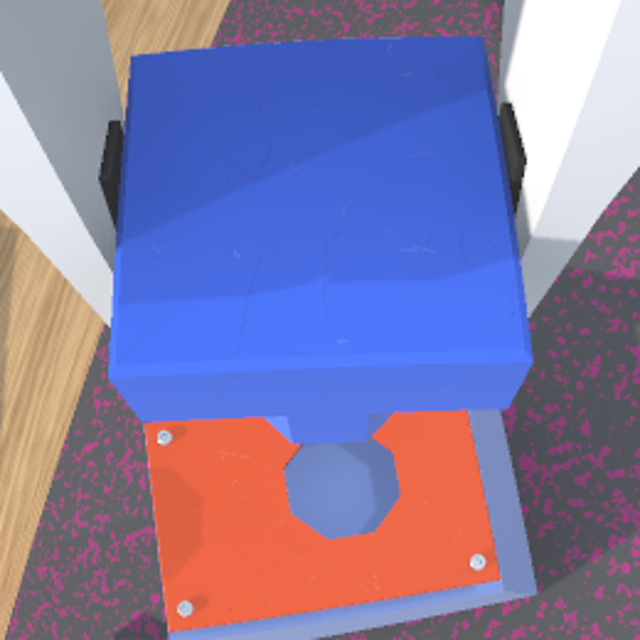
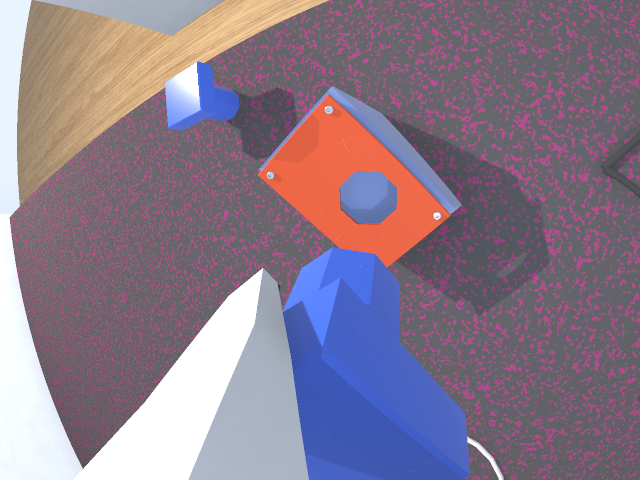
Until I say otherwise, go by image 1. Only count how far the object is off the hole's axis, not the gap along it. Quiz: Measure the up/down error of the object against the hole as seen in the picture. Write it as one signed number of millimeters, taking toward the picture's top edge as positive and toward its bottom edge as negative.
+0.9 mm
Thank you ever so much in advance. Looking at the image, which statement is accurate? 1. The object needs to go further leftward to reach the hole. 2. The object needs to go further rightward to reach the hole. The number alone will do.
2
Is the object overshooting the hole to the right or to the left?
left
